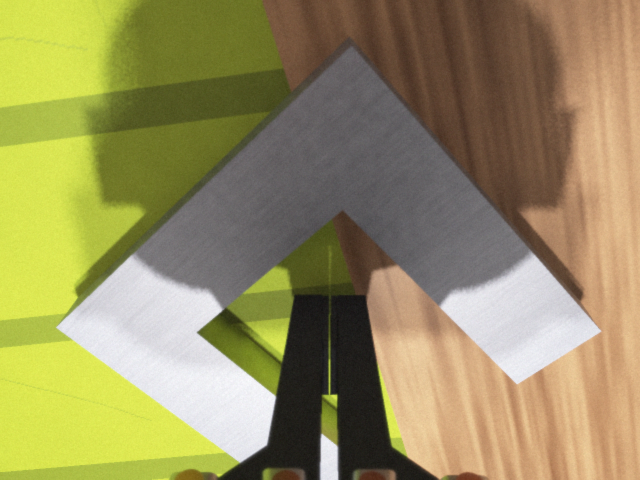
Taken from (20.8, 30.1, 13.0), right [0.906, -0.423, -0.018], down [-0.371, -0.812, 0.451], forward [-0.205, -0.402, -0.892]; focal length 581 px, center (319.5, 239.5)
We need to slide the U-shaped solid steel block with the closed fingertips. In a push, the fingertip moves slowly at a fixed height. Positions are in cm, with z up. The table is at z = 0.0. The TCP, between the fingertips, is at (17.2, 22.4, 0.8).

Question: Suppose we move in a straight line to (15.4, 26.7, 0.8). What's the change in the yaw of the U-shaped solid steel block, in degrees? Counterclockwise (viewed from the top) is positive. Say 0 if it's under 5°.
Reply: 0
